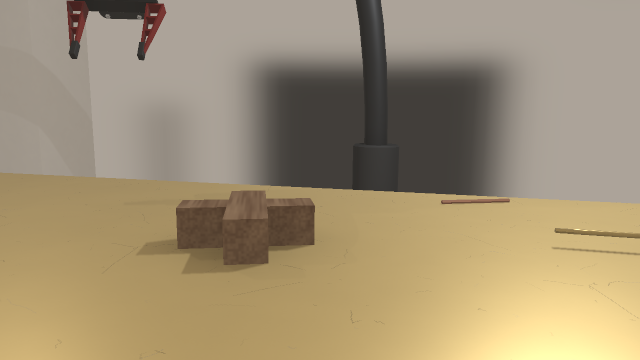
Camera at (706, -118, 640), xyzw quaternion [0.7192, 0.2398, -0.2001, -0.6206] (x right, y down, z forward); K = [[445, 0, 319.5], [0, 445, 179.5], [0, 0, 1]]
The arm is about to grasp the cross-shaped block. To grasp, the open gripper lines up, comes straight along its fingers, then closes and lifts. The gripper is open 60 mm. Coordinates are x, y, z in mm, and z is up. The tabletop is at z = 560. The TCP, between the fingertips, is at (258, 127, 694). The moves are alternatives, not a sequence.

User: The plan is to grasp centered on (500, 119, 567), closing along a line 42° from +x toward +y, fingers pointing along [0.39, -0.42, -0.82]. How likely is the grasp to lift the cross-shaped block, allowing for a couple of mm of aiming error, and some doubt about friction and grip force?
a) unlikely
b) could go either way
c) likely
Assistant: a

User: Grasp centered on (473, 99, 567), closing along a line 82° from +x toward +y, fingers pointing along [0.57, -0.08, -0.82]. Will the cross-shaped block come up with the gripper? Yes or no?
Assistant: No

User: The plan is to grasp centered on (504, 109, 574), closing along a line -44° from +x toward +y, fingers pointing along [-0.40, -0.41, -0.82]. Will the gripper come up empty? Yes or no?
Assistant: Yes
